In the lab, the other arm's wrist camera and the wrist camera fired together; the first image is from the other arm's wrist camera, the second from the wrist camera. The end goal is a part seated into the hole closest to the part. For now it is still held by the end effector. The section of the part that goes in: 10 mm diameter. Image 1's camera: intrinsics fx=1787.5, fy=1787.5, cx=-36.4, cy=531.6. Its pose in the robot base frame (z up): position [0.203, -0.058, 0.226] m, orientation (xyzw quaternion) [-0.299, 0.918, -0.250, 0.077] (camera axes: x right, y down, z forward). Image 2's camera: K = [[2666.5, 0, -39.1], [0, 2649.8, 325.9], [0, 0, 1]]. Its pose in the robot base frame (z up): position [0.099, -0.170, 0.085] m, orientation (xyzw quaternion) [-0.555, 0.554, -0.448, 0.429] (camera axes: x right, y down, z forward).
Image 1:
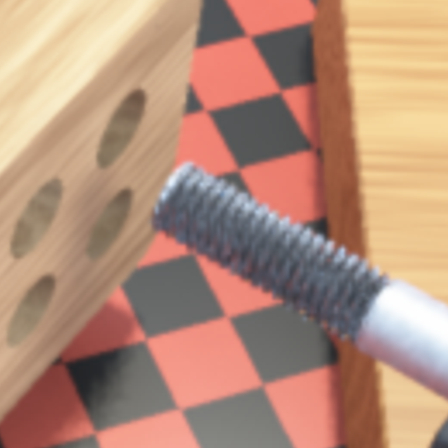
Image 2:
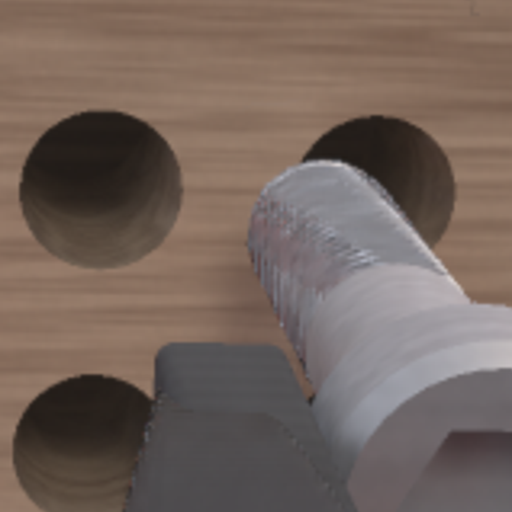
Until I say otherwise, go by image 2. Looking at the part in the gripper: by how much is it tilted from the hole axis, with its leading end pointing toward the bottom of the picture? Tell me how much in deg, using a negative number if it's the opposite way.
-1

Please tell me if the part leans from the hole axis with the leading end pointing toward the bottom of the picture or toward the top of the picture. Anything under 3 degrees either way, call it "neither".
neither

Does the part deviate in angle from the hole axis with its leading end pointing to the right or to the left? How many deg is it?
0 degrees
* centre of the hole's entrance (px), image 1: (121, 128)
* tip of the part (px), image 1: (170, 195)
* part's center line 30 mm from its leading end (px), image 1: (374, 311)
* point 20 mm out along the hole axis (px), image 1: (252, 200)
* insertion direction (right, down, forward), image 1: [-0.80, -0.52, 0.30]
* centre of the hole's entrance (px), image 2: (373, 196)
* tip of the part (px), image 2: (321, 232)
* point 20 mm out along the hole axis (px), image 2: (423, 254)
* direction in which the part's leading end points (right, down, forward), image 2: [0.00, -0.25, 0.97]
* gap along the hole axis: 11.1 mm
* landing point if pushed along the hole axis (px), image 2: (299, 200)
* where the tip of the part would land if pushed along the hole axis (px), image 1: (98, 155)

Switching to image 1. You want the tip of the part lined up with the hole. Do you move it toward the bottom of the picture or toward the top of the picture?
up
